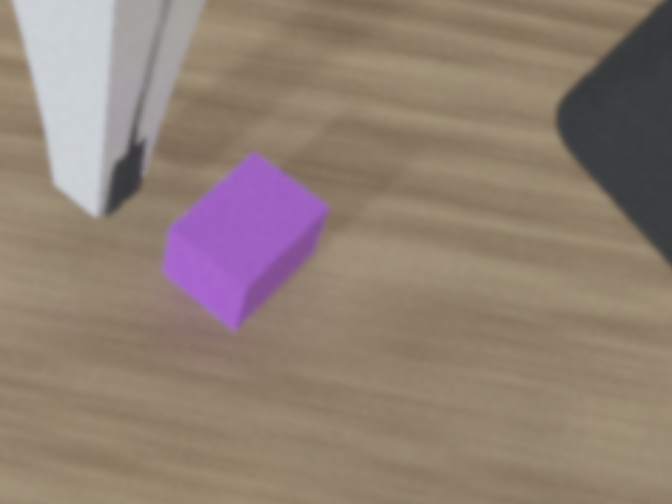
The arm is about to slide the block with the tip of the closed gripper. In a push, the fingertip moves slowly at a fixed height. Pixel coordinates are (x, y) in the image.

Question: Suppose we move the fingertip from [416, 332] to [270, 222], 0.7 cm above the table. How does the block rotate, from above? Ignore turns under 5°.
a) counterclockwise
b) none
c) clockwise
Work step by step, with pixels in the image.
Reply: In the image, it goes mostly left.
The center of mass is at [244, 240]. Projected to the push's height, it's at [243, 246].
The push's line passes above the center of mass.
Pushing left, above the center of mass, turns it counterclockwise.
Answer: a
